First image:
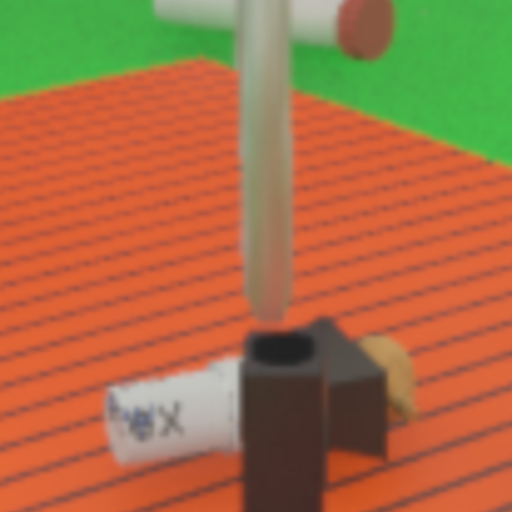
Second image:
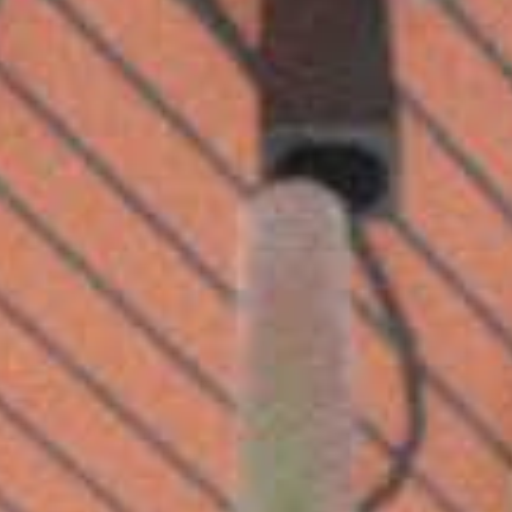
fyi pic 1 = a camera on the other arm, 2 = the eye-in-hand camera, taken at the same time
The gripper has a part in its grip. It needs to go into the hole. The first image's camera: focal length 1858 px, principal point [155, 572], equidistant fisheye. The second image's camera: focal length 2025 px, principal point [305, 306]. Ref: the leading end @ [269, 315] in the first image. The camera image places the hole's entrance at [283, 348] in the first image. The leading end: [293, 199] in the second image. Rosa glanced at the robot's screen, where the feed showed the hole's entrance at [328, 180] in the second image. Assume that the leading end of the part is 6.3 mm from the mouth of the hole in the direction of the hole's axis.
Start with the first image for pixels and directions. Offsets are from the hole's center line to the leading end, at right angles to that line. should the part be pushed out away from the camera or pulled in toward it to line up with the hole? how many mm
pushed out away from the camera, 3.4 mm
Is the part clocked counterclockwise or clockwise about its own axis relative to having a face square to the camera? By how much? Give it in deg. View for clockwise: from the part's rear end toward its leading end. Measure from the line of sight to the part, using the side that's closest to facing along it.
Unclear from this view: probably between 20 degrees clockwise and 12 degrees counterclockwise. I'd look again from closer, or from another side.
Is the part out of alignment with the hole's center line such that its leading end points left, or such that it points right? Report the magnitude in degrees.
0 degrees
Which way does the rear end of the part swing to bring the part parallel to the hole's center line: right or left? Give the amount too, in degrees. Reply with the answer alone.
0 degrees
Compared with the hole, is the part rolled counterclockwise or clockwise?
Counterclockwise
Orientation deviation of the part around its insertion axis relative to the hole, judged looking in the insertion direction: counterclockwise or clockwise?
counterclockwise
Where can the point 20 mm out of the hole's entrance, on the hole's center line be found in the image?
[281, 207]
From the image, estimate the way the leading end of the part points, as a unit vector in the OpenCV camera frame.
[0.04, 0.87, 0.50]
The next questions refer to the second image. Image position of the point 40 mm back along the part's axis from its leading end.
[295, 456]
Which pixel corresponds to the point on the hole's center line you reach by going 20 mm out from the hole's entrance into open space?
[332, 291]
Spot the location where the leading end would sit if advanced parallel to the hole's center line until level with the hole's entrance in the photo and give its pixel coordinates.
[292, 166]
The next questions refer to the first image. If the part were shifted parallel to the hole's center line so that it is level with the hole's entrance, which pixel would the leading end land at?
[269, 359]
